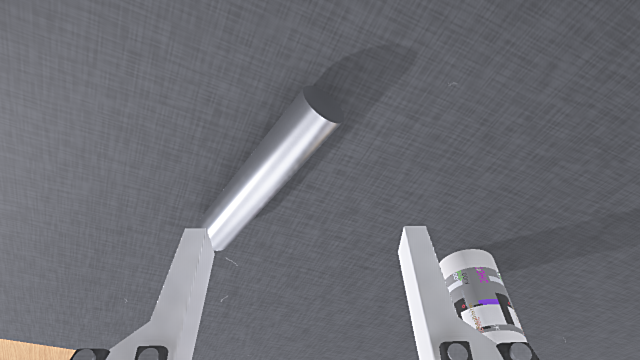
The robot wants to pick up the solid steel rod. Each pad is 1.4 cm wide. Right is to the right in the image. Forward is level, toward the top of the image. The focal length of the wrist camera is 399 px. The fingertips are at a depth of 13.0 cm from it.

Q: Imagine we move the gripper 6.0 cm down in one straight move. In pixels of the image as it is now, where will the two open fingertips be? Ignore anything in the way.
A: [236, 132] and [378, 131]

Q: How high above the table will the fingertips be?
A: 3.1 cm

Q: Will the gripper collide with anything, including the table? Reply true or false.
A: false
